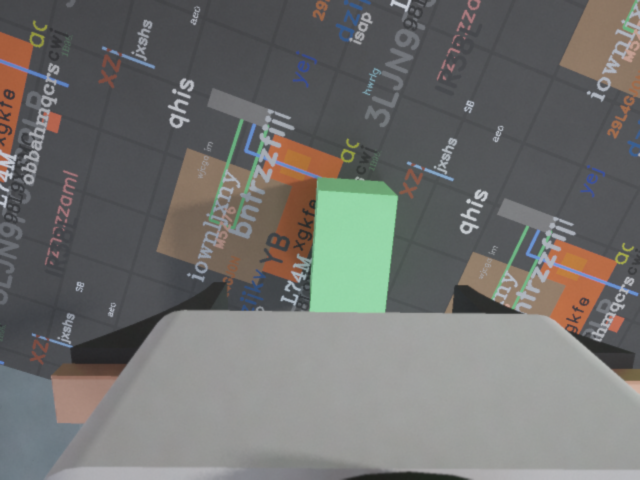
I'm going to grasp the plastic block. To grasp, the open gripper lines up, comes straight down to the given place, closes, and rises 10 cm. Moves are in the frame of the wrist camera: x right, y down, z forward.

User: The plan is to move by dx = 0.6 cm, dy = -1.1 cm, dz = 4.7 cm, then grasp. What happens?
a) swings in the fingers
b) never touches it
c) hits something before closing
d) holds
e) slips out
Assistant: b

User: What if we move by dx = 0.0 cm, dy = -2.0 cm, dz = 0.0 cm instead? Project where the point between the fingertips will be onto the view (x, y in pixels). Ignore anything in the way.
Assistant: [340, 236]

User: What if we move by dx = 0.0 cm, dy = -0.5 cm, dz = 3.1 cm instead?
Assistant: [337, 275]
